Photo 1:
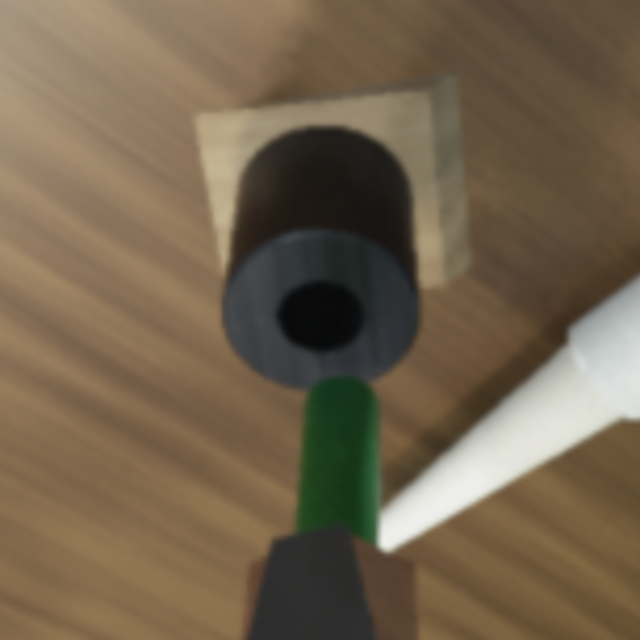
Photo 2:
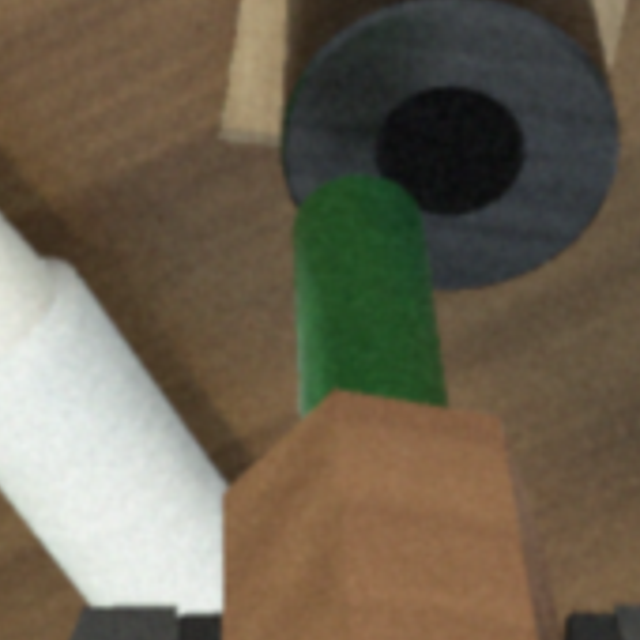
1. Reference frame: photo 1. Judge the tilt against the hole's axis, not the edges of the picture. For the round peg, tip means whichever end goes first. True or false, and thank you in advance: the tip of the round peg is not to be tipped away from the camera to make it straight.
True

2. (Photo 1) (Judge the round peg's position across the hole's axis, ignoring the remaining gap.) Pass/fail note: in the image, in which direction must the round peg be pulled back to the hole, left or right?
Left

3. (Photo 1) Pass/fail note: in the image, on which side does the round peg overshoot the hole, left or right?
Right

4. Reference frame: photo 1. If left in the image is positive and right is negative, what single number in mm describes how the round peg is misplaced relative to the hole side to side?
-2.1 mm

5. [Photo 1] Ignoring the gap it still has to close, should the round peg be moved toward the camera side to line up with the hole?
Yes

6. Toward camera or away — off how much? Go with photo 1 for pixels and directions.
4.8 mm away from the camera.
